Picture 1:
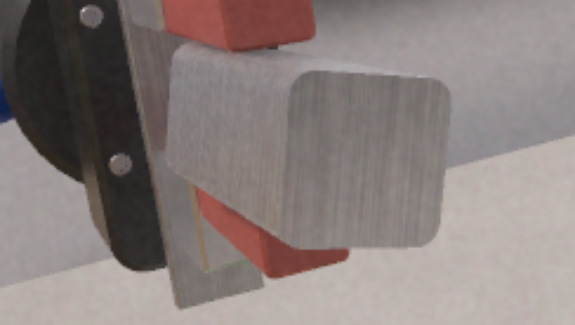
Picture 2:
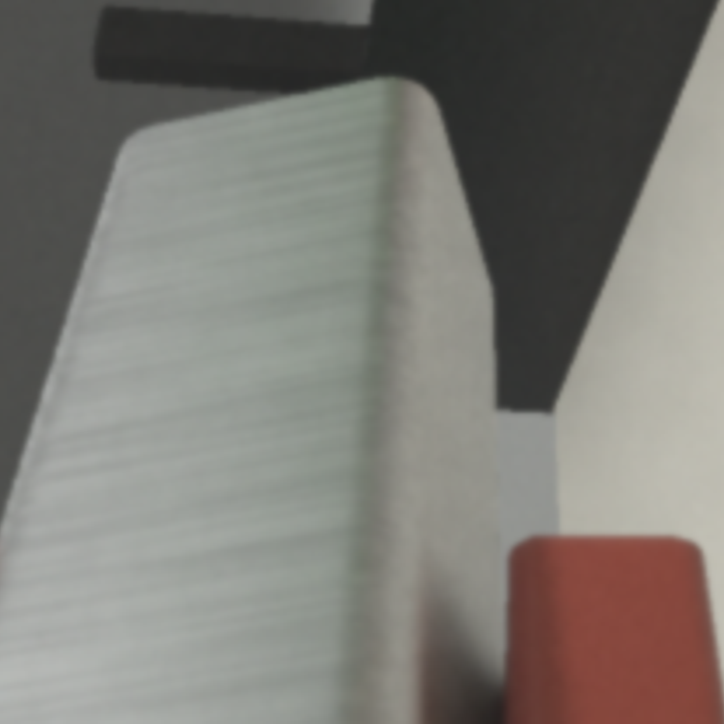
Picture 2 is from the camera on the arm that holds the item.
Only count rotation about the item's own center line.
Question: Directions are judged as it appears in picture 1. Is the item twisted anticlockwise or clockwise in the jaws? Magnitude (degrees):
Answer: Clockwise, 14.2 degrees

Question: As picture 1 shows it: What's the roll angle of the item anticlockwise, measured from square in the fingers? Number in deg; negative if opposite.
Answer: -14.2

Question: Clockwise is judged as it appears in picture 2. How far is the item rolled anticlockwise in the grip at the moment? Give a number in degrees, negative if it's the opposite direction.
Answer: 14.2
